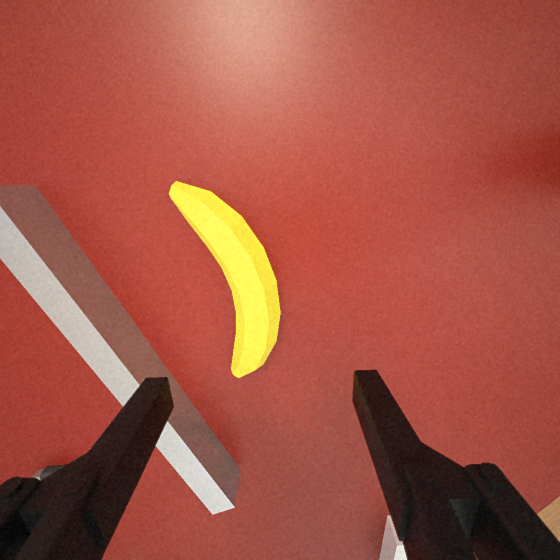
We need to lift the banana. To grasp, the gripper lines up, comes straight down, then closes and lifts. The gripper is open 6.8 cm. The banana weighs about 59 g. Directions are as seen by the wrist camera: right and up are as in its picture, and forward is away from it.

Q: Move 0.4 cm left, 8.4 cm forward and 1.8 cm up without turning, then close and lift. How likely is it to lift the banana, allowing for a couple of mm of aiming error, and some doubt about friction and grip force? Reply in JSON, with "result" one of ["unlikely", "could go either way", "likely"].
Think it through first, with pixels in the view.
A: Open fingertips: (213, 315) and (313, 311)
Their height above the table: 0.8 cm
Way in: clear.
The fingers overlap it by 1.7 cm from their tips.
Width at the pads: 2.9 cm
Once gripped, the pads press on it head-on.
Weight: about 59 g
Center of mass: (242, 287), 2.1 cm horizontally from the middle of where it's gripped
The pads can hold that.
Answer: {"result": "likely"}
